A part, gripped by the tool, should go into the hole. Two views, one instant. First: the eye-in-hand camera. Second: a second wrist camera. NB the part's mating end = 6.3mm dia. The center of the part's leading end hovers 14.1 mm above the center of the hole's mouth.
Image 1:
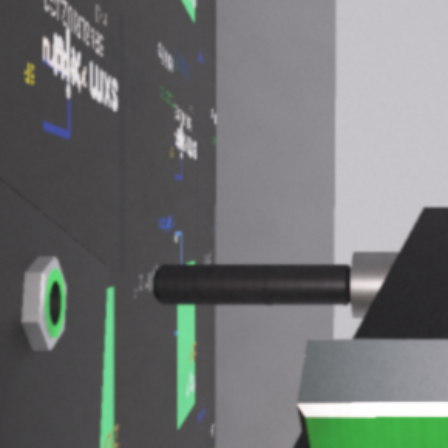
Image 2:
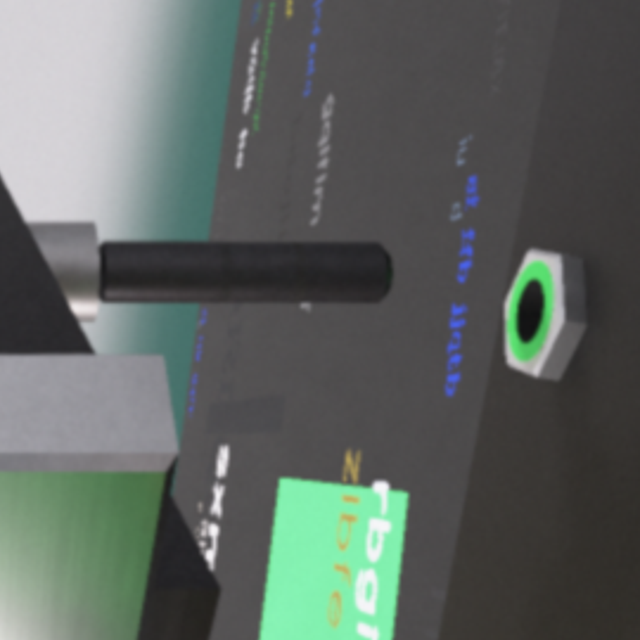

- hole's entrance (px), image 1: (55,303)
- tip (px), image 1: (157,284)
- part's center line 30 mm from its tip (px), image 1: (354,284)
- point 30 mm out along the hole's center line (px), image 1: (263,302)
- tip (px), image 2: (385,272)
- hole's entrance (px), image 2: (530,311)
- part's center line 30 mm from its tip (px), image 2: (93,272)
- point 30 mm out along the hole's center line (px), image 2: (236,262)
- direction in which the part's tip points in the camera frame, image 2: [1.00, 0.00, 0.04]
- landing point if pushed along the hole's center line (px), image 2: (520,295)
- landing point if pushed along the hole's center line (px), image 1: (58,284)
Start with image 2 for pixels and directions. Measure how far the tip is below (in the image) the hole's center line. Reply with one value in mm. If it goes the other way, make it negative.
-1.4
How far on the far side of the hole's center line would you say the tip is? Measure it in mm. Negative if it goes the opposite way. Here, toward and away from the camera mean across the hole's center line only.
2.9
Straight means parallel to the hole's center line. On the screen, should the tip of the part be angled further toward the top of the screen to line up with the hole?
No
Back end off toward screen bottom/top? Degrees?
Toward screen bottom, 9°
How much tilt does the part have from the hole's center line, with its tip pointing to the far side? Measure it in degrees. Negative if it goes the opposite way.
1
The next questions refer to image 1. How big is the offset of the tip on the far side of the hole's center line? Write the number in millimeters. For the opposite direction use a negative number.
1.7
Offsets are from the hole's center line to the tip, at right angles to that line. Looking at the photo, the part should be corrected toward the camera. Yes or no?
Yes
